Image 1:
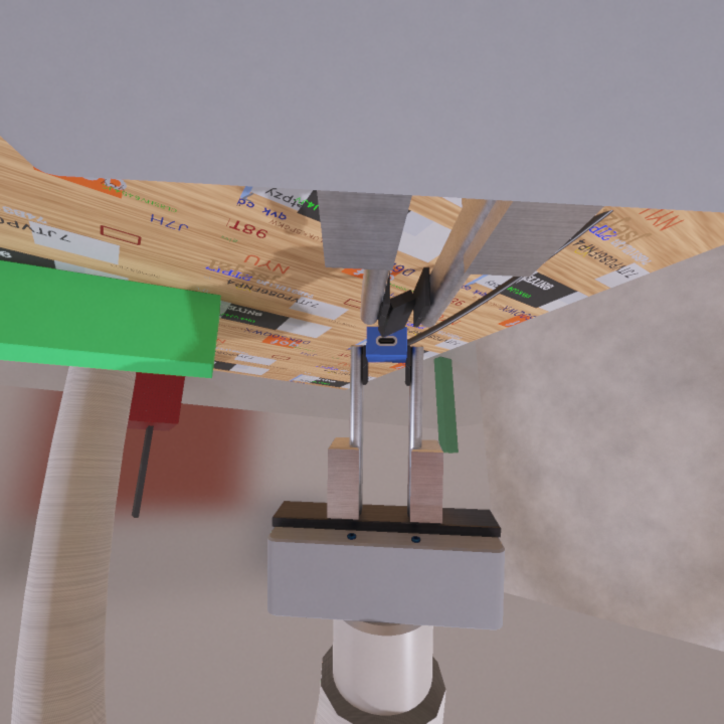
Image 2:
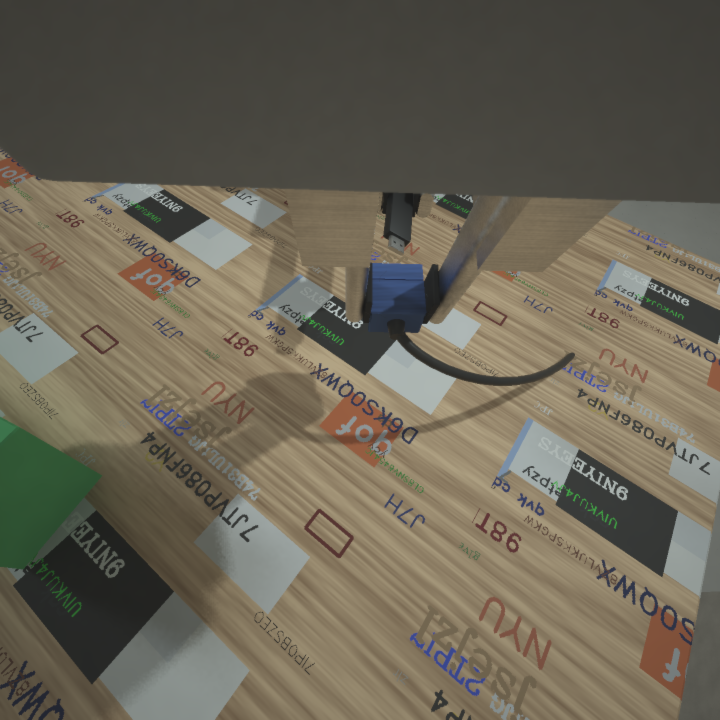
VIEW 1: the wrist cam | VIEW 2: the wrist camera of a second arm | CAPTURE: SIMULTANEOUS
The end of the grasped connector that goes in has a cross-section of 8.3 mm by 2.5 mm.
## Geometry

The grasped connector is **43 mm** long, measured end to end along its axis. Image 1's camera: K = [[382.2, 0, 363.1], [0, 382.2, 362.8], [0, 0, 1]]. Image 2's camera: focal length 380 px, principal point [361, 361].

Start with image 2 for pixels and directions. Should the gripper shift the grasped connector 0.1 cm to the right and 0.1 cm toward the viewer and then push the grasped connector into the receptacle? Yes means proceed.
No. That move goes the wrong way. Swing the grasped connector's back end 6.0° to the left and 4.9° toward the viewer, pivoting on its tip. Roll it 27.8° clockwise, as seen from its back end. Move the grasped connector 0.1 cm to the left and 0.1 cm toward the viewer. Then guide it straight in.

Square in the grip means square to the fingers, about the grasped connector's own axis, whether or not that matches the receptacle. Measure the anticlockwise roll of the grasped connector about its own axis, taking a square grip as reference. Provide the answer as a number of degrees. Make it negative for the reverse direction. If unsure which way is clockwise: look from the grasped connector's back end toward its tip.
+27.8

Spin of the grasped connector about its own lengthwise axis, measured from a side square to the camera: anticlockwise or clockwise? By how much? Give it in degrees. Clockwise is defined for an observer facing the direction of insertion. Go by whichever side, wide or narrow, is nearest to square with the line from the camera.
anticlockwise, 31.1°
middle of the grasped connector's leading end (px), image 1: [389, 332]
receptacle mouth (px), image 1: [386, 340]
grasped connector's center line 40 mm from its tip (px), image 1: [401, 302]
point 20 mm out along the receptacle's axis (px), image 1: [386, 331]
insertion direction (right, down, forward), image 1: [0.07, 0.16, 0.98]
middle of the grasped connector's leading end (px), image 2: [395, 250]
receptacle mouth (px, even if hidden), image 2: [393, 274]
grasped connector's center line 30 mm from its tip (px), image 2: [400, 205]
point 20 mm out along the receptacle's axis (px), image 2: [392, 238]
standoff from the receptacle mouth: 1.4 cm
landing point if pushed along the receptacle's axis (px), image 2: [397, 276]
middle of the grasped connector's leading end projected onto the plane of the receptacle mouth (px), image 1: [389, 339]
